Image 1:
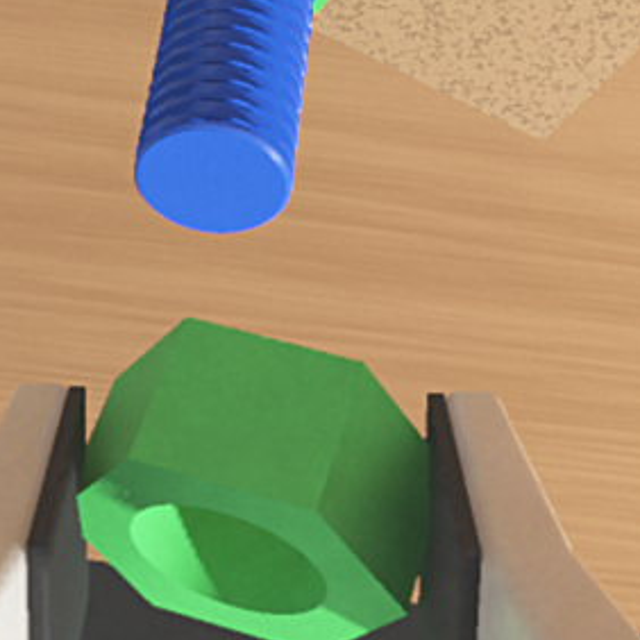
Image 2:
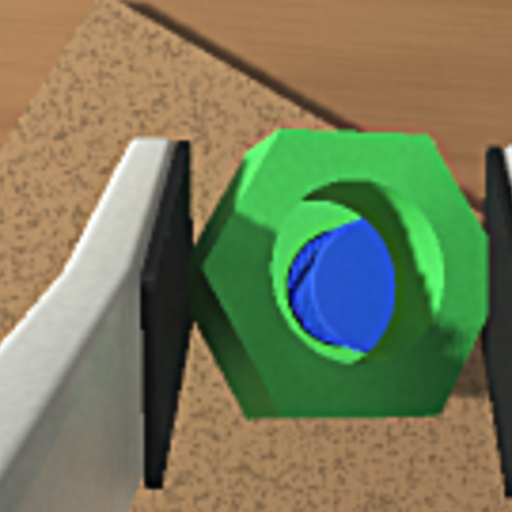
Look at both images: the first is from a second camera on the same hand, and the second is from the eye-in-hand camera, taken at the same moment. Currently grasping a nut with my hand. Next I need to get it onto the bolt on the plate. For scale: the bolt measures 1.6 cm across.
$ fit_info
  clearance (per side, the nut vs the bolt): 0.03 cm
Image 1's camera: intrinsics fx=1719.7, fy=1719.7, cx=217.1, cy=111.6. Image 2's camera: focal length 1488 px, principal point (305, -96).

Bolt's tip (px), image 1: (211, 183)
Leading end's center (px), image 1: (278, 419)
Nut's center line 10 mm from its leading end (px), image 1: (241, 522)
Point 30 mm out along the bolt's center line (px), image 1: (168, 443)
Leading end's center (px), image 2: (317, 284)
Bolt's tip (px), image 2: (375, 285)
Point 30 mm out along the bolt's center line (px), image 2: (410, 282)
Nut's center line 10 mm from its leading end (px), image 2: (347, 273)
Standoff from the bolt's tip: 27 mm
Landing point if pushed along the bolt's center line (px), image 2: (299, 285)
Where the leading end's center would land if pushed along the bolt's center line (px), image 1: (304, 189)

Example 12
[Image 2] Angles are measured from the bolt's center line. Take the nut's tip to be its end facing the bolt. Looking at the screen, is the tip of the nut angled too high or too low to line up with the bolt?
Too low

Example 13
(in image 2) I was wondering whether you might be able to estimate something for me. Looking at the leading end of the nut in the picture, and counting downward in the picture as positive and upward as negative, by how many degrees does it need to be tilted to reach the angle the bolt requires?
-5°

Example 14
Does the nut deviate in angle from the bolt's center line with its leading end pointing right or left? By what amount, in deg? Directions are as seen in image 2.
Left, 12°

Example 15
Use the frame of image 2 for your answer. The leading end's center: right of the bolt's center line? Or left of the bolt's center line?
Left

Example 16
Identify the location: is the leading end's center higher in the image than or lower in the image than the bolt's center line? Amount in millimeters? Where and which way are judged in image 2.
0 mm
